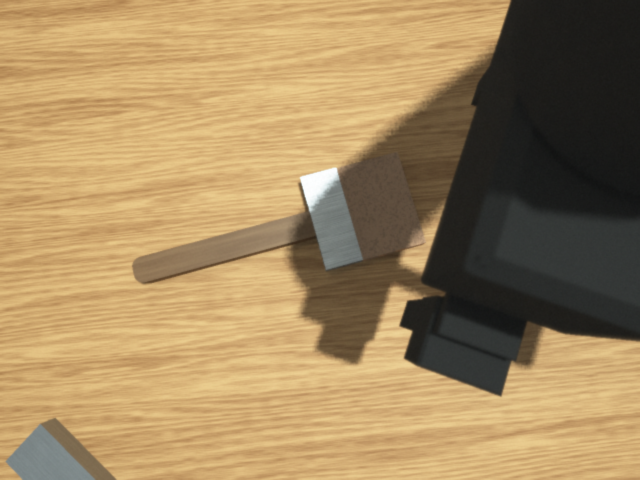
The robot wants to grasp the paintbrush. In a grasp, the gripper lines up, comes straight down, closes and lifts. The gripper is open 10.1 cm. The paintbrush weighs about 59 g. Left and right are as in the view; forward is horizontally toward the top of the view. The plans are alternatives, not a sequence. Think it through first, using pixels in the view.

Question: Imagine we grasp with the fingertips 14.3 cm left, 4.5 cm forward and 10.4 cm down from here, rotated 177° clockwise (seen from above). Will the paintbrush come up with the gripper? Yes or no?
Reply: Open fingertips: (191, 245) and (237, 116)
Their height above the table: 0.3 cm
Way in: a finger hits the paintbrush at (183, 244).
Answer: No

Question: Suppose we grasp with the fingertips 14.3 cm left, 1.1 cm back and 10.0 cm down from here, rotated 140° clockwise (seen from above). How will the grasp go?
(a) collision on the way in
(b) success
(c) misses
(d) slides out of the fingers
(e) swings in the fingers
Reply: Open fingertips: (189, 189) and (234, 325)
Their height above the table: 0.7 cm
Way in: clear.
The fingers overlap it by 0.5 cm from their tips.
Width at the pads: 1.8 cm
Once gripped, the pads press on it head-on.
Weight: about 59 g
Center of mass: (314, 224), 7.5 cm horizontally from the middle of where it's gripped
The pads can hold that.
Answer: b
